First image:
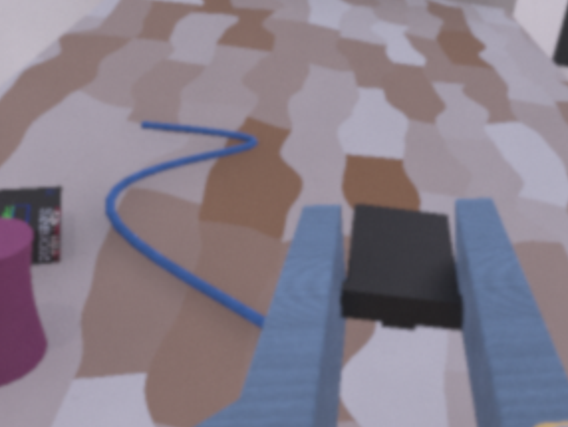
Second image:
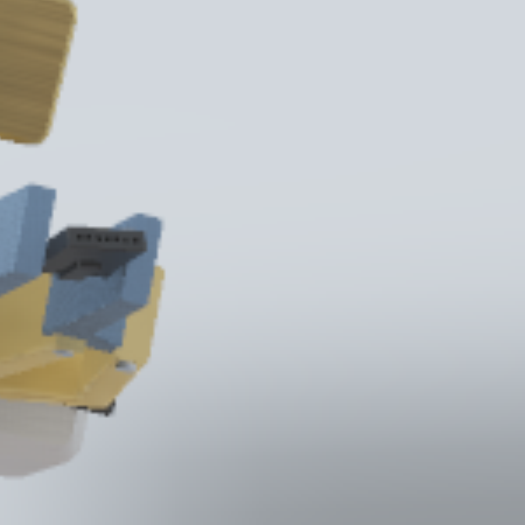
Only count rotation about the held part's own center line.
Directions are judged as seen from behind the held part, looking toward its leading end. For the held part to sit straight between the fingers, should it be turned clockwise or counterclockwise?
Counterclockwise

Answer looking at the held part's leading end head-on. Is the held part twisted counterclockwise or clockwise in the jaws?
Counterclockwise

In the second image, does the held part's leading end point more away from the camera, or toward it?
Toward

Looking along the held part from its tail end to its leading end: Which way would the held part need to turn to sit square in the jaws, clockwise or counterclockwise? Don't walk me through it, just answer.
Counterclockwise

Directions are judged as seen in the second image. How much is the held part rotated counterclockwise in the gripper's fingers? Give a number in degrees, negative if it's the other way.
10.7
